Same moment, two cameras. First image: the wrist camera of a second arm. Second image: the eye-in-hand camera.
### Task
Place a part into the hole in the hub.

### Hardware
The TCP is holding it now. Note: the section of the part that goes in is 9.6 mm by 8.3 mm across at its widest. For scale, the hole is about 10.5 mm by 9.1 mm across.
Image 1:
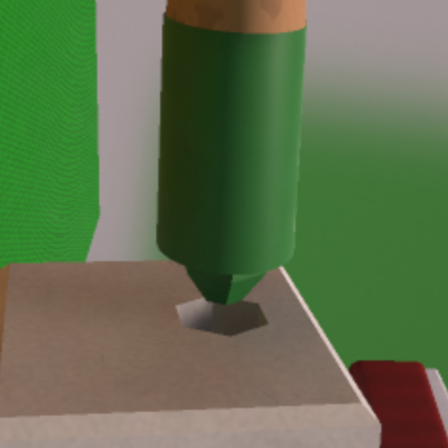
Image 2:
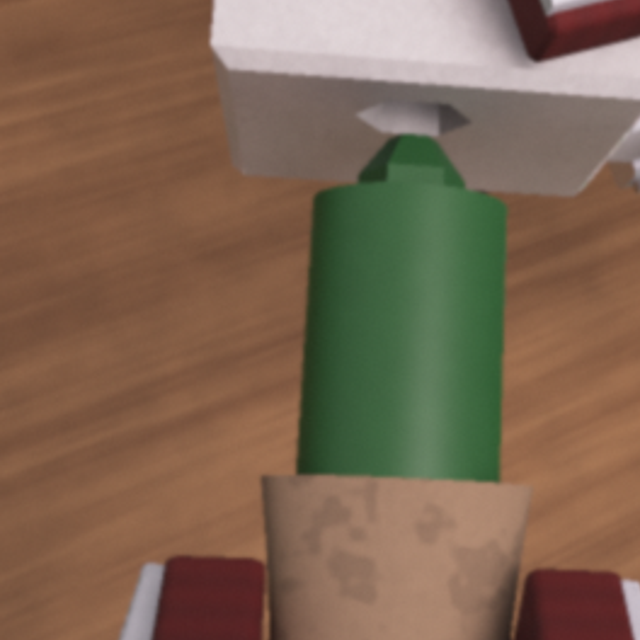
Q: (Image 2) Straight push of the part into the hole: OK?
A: Yes. It's lined up and straight, so slide it straight in.
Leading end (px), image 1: [222, 296]
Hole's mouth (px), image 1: [221, 314]
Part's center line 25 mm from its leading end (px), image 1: [232, 64]
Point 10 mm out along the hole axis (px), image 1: [225, 225]
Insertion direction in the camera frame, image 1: [-0.03, 0.98, 0.19]
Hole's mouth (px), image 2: [414, 118]
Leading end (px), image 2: [413, 140]
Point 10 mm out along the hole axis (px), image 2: [409, 227]
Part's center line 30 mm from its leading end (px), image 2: [397, 483]
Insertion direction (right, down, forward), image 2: [0.04, -0.97, 0.24]
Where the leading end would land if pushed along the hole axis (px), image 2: [414, 118]
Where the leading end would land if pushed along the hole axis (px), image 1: [221, 314]
